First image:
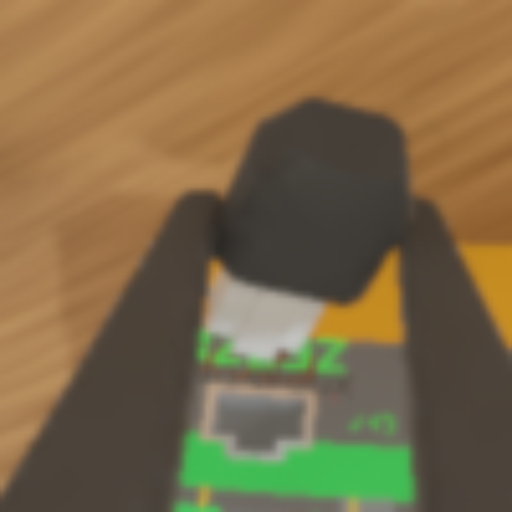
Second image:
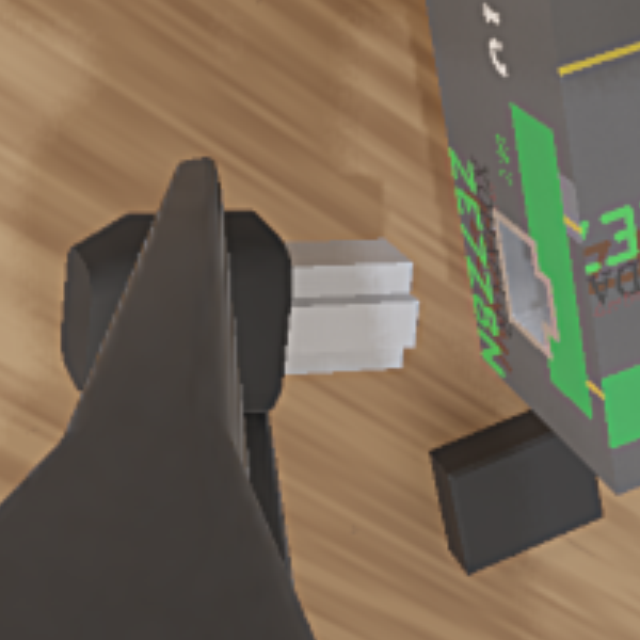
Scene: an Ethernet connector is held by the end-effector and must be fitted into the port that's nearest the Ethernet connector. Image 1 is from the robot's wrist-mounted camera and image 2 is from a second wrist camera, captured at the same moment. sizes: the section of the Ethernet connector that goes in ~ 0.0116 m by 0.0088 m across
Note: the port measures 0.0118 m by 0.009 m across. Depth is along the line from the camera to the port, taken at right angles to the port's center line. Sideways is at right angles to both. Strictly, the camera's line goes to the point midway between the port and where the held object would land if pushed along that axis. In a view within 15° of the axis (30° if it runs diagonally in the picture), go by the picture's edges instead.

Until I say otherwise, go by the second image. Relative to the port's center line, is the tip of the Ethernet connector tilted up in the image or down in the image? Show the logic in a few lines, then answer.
Tip at (395, 302)
30 mm back along its center line: (125, 315)
If it were straight, that would be at (129, 395)
The difference has a component of 76.2 px up in the image
At about 10.25 px/mm, that's 76.2 / 10.25 = 7.4 mm
Its rear end leans asin(7.4 / 30) = 14° that way, so its tip points down in the image
Answer: down
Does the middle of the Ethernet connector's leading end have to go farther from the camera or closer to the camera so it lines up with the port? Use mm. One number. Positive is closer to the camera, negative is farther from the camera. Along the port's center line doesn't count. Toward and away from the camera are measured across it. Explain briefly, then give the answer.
The second image: tip at (395, 302), port at (521, 282)
The first image: tip at (253, 321), port at (258, 416)
Let g be the gap along the axis, d the offset away from the second image's camera, and s the offset downward in the second image
s ≈ -2.4 mm
In the second image it looks 13.3 mm out along the axis: 0.93 g + 0.36 d = 13.3
In the first image it looks 11.9 mm out along the axis: 0.56 g + 0.73 d - 0.39 s = 11.9
Solving: g = 12.1 mm, d = 5.8 mm
Answer: 5.8
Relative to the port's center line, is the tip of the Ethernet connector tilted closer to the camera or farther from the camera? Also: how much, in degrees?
10° farther
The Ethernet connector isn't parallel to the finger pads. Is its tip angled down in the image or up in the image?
down
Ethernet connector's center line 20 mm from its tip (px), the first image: (305, 224)
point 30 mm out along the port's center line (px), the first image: (259, 267)
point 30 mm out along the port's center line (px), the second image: (256, 377)
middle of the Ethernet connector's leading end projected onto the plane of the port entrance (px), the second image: (494, 267)
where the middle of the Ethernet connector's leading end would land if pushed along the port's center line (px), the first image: (253, 376)
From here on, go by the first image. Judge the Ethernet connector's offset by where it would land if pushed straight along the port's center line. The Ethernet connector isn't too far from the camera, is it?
Yes, it is.
